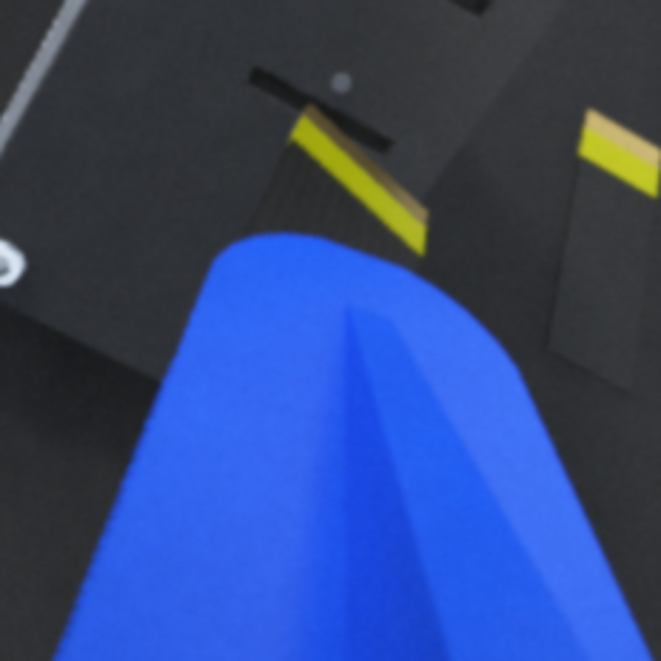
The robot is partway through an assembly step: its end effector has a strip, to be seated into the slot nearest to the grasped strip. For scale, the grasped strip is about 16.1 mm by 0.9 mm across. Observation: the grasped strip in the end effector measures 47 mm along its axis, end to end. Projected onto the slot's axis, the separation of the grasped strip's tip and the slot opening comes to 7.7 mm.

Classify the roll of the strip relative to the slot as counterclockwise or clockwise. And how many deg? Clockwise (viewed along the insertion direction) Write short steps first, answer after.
Across its tip, its midline runs from (306, 106) to (423, 214)
Matched to the slot, that would run from (298, 117) to (433, 204)
So it's rolled about 11° clockwise
Answer: clockwise, 11°

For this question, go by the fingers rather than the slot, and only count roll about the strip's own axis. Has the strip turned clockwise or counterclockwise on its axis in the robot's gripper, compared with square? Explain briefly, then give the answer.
Across its tip, its midline runs from (306, 106) to (423, 214)
Square in the fingers, that would run from (292, 127) to (439, 193)
So it's rolled about 20° clockwise
Answer: clockwise

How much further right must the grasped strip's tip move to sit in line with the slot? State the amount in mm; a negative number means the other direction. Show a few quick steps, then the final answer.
Tip at (365, 160), slot at (320, 113)
Gap along the axis ≈ 7.7 mm
Pushed straight in, it lands at (359, 127)
Its miss has a component of 36.0 px right
Scale that way ≈ 9.34 px/mm
Offset = 36.0 / 9.34 = 3.9 mm
Answer: -3.9

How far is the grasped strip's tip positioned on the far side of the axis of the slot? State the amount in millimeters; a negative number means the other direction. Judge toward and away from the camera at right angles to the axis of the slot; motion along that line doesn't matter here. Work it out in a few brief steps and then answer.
Tip at (365, 160), slot at (320, 113)
Gap along the axis ≈ 7.7 mm
Pushed straight in, it lands at (359, 127)
Its miss has a component of 19.9 px away from the camera
Scale that way ≈ 8.46 px/mm
Offset = 19.9 / 8.46 = 2.4 mm
Answer: 2.4

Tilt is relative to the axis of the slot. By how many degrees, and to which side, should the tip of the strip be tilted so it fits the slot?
10° to the left

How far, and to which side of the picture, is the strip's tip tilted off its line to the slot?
10° to the right

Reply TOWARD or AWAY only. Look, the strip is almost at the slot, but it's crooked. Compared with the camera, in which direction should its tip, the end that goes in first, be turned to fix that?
TOWARD
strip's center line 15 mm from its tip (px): (349, 221)
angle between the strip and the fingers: 10°
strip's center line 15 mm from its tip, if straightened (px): (380, 238)
